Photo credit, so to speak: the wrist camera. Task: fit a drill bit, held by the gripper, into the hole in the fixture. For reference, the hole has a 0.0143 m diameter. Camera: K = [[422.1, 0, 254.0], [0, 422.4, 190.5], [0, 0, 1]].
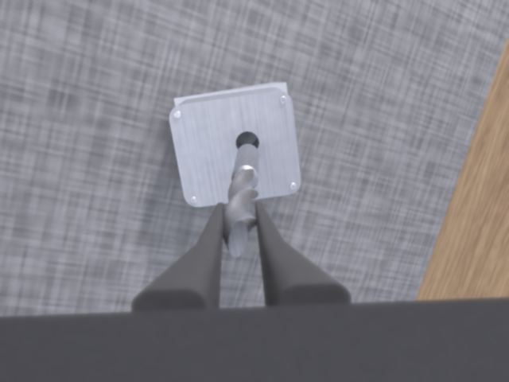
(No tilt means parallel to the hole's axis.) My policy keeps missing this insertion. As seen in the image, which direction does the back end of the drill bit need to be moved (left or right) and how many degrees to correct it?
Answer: Right, 2.4 degrees
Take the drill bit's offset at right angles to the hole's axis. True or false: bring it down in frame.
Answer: False
